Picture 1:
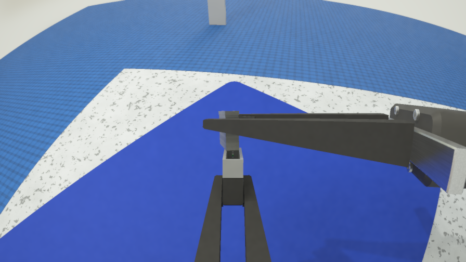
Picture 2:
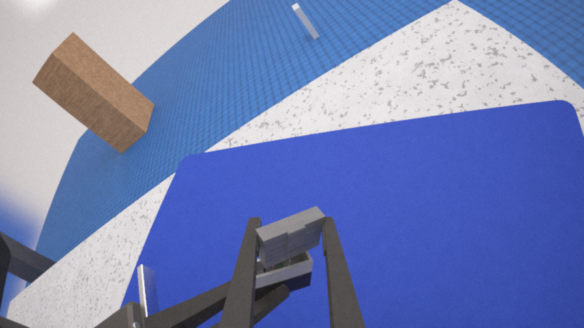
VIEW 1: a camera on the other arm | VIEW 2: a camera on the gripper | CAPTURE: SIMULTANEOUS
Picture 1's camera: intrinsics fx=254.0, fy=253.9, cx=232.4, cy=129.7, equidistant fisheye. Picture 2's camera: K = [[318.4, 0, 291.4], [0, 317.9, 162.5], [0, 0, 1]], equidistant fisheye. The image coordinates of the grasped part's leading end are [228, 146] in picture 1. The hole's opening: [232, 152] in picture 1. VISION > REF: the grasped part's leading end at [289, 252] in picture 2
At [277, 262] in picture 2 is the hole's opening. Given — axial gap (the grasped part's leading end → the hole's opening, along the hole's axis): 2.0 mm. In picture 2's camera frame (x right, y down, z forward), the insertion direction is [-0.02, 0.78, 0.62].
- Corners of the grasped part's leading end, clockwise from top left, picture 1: [219, 144], [230, 143], [239, 150], [226, 151]
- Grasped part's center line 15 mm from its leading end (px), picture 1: [228, 120]
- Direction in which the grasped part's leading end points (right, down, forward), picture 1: [0.02, 1.00, 0.08]
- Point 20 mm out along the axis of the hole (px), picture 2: [276, 235]
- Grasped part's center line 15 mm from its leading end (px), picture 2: [290, 230]
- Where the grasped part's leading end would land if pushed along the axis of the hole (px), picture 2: [289, 254]
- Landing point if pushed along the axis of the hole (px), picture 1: [228, 150]
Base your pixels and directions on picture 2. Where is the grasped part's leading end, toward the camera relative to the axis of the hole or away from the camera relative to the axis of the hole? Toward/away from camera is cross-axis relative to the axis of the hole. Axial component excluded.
Away
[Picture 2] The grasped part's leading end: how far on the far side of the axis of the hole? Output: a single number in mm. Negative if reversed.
4.5
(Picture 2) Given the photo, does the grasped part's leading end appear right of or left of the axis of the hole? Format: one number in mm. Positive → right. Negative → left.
5.6
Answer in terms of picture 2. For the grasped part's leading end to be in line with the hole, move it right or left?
Left
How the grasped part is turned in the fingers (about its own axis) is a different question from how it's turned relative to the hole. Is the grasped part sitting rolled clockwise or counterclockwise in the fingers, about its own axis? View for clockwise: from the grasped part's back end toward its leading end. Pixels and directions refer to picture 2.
Counterclockwise
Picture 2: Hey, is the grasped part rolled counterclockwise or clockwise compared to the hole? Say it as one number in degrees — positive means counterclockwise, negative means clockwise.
9
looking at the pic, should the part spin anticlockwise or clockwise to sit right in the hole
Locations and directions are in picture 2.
clockwise
